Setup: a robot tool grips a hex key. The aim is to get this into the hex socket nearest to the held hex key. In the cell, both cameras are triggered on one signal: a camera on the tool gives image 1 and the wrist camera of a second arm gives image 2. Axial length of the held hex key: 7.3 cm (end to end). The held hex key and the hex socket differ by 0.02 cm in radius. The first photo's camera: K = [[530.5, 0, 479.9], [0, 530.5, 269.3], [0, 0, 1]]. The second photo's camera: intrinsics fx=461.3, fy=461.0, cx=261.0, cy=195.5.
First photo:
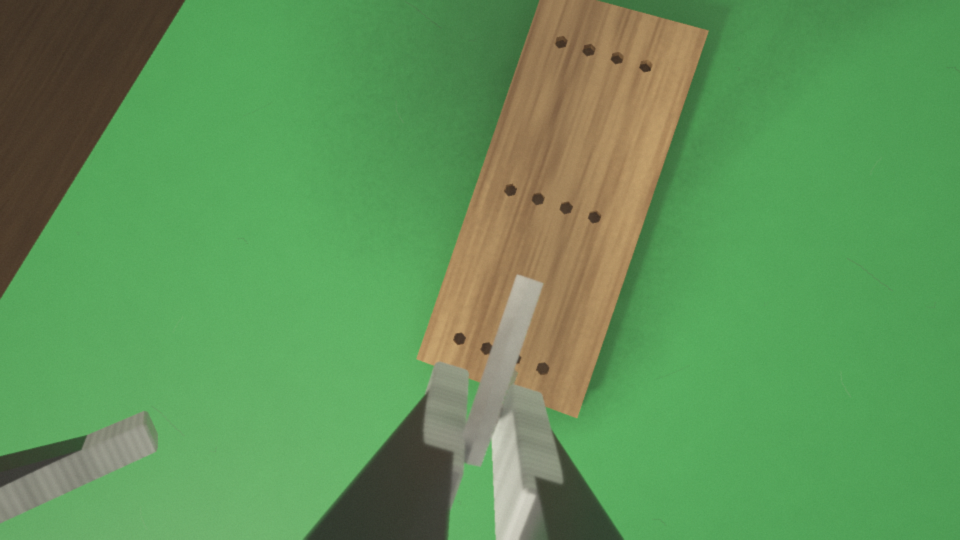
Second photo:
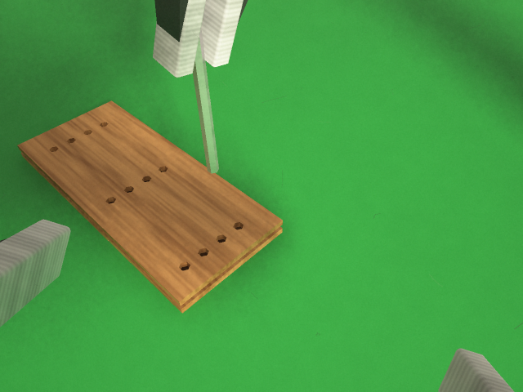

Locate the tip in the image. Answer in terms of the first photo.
(510, 374)

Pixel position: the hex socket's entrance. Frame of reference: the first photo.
(514, 358)

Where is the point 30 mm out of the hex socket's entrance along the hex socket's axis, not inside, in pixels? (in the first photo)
(510, 370)

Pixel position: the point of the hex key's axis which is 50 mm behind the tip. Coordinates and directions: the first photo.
(489, 413)

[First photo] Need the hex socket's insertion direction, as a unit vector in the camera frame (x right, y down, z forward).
[0.11, 0.05, 0.99]

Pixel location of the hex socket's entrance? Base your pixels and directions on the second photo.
(221, 238)

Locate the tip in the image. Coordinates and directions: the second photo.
(213, 170)

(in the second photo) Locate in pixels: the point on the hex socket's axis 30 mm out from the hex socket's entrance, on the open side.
(215, 189)

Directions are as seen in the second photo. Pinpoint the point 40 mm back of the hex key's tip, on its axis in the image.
(200, 76)

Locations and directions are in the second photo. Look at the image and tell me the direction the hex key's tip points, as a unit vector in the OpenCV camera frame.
[0.03, 0.70, 0.72]

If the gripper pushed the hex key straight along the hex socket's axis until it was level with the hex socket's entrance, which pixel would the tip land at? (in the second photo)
(221, 237)

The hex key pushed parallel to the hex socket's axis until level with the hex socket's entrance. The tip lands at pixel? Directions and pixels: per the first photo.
(516, 357)

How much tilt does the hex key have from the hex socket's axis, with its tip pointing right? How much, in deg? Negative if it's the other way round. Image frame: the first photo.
+1

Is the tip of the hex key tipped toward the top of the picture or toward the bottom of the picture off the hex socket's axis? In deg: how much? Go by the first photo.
0 degrees

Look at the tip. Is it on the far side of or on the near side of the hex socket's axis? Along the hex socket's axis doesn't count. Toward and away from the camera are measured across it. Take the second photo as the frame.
far side
